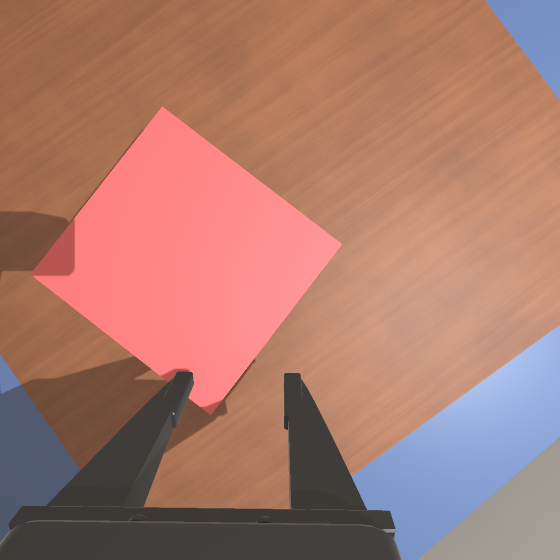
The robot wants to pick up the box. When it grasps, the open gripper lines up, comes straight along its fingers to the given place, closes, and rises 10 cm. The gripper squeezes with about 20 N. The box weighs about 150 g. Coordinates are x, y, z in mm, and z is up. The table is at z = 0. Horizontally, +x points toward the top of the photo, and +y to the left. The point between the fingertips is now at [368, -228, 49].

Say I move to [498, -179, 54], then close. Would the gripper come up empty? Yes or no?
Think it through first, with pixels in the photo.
Open fingertips: [92, 116] and [183, 117]
Their height above the table: 54 mm
Way in: clear.
Between the pads: nothing. They close 8 mm short of it.
Answer: Yes

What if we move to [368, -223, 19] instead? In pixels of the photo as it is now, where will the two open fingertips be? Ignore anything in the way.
[199, 364] and [275, 365]

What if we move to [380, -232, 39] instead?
[207, 351] and [291, 352]
